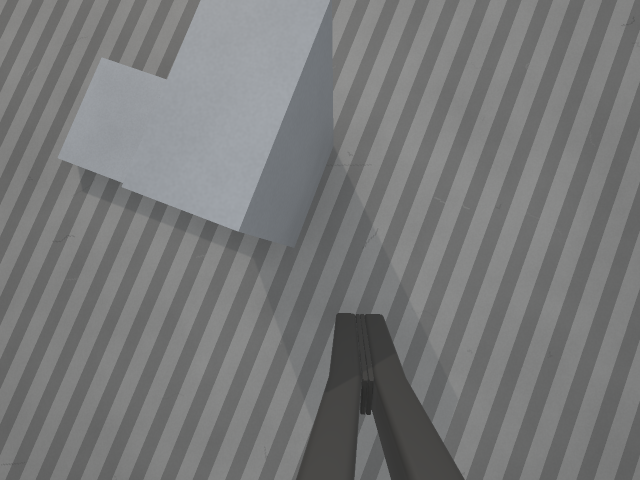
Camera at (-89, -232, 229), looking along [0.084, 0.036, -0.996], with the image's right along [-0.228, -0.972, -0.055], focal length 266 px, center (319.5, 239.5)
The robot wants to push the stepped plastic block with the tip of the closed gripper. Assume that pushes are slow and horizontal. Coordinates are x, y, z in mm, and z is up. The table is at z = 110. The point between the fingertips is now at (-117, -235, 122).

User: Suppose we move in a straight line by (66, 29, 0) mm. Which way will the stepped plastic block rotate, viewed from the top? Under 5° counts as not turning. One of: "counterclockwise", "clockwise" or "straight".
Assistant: clockwise

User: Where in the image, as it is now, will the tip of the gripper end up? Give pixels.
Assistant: (252, 186)
